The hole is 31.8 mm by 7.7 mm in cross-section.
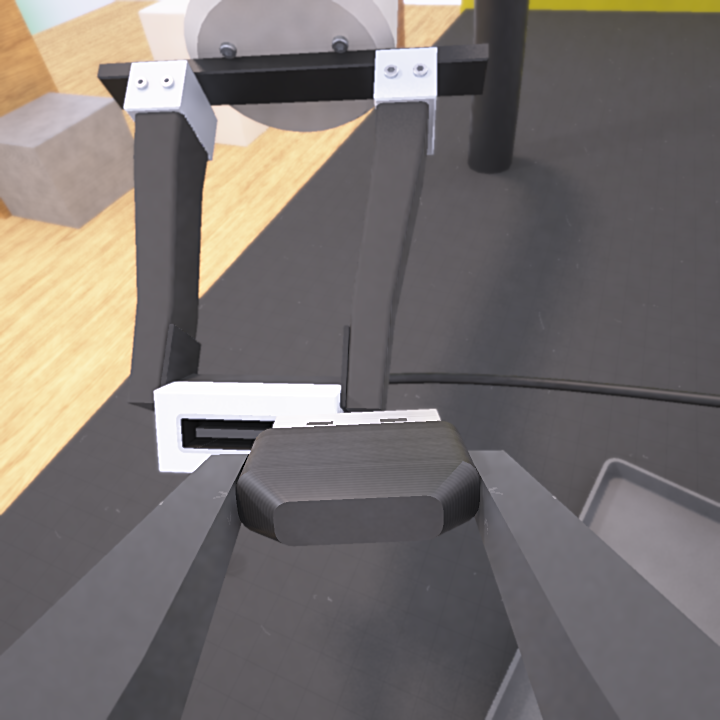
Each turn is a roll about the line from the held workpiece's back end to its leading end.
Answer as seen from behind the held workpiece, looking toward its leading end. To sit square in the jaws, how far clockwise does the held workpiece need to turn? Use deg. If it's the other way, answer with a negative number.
+2

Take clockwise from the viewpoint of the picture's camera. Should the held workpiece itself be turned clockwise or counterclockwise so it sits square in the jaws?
clockwise
